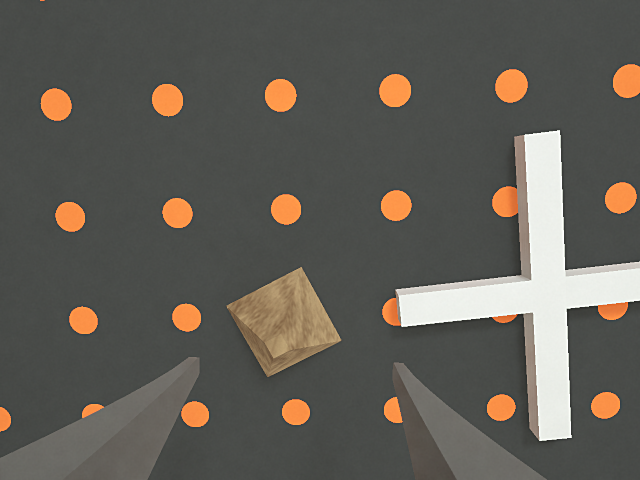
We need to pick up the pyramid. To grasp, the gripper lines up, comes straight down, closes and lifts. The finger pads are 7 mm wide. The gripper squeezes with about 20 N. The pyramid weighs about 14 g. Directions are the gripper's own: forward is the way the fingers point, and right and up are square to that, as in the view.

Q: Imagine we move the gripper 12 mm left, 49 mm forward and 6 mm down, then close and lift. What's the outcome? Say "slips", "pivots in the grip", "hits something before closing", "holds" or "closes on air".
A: slips

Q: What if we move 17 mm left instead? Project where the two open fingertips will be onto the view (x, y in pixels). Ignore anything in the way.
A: (150, 363) and (342, 368)

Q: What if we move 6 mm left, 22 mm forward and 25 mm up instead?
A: (198, 279) and (371, 283)

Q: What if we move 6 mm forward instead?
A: (204, 358) and (390, 363)

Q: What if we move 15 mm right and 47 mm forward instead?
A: (262, 319) and (409, 323)

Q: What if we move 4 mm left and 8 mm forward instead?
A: (195, 355) and (378, 360)
